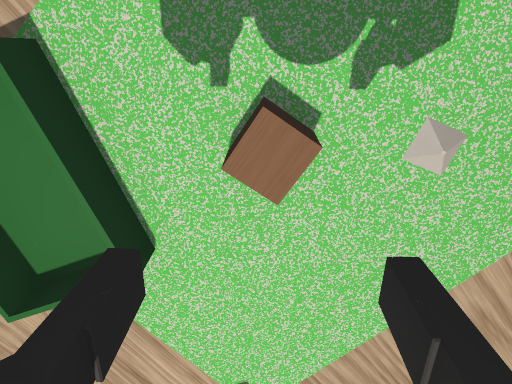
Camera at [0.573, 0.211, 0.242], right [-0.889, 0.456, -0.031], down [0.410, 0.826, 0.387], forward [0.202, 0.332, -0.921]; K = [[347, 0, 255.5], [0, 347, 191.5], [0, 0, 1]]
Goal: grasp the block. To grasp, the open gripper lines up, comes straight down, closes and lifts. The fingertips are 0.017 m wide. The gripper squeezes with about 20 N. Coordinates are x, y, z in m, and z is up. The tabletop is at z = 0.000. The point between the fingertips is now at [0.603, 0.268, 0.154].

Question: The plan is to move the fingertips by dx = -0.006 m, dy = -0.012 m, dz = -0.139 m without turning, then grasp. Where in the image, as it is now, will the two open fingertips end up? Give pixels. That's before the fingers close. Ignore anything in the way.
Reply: [209, 128] and [320, 131]

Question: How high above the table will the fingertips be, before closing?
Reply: 0.015 m

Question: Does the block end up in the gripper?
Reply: Yes.
